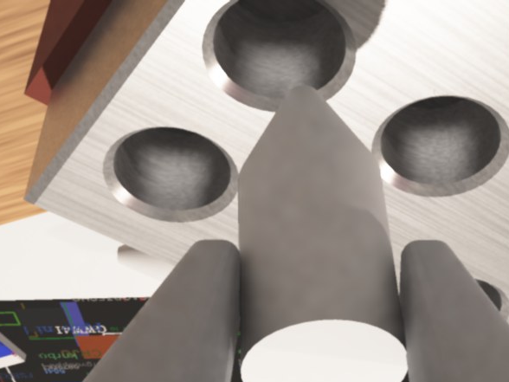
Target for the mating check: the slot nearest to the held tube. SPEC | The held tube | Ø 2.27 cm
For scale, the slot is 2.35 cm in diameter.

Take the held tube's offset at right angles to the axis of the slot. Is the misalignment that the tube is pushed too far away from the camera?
Yes
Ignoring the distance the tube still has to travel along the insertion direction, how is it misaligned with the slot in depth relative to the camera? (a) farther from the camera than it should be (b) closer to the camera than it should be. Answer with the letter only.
a
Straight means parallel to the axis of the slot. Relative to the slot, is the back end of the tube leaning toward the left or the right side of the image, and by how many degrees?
Toward the right side, 4 degrees
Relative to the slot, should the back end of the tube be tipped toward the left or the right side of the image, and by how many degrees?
Toward the left side, 4 degrees
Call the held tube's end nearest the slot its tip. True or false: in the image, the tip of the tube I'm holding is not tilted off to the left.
False
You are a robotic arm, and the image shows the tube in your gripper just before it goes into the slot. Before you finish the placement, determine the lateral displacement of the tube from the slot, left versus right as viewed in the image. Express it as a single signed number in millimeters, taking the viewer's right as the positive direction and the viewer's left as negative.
+4.3 mm
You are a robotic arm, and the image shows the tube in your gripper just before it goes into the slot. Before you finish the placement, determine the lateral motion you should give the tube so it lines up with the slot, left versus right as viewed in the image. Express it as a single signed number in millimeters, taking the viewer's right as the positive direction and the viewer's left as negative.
-4.3 mm
